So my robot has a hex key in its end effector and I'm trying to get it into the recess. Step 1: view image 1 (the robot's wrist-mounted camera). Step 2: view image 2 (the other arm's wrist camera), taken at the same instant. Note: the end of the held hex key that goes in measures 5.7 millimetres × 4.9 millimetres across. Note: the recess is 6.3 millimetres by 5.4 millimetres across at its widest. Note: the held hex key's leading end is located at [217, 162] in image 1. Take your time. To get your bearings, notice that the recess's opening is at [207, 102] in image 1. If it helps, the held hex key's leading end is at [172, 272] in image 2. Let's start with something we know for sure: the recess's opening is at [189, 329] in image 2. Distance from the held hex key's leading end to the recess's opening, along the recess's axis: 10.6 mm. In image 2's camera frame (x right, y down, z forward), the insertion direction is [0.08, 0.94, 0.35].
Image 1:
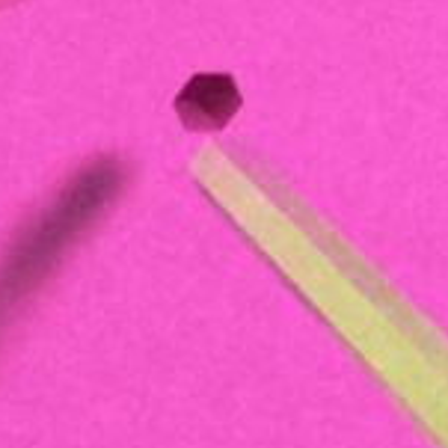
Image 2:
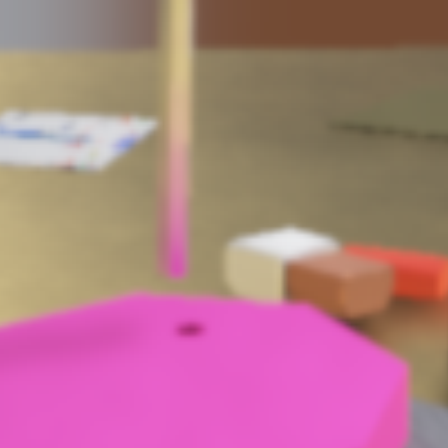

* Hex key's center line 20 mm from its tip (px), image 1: [338, 286]
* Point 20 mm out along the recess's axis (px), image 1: [287, 201]
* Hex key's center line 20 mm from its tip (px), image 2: [173, 166]
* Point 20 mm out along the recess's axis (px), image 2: [182, 221]
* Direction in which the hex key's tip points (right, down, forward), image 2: [0.01, 0.89, 0.47]
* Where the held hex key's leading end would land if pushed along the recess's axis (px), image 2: [176, 328]
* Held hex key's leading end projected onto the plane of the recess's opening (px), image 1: [179, 112]
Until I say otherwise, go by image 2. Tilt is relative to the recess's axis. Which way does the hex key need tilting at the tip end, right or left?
Right
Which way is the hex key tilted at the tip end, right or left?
Left
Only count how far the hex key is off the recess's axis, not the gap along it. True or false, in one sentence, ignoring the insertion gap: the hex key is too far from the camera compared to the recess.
True, it is too far from the camera.
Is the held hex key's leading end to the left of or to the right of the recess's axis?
Left
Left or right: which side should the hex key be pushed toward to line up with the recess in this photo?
right
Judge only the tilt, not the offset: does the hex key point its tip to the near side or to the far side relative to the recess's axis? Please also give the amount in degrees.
7° to the far side
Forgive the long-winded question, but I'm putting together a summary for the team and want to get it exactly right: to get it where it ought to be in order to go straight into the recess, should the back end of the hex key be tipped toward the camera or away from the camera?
Away
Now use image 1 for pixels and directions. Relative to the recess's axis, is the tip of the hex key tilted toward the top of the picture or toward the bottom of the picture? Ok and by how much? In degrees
3° up
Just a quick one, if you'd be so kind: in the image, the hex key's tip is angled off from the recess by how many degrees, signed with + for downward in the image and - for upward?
-3°
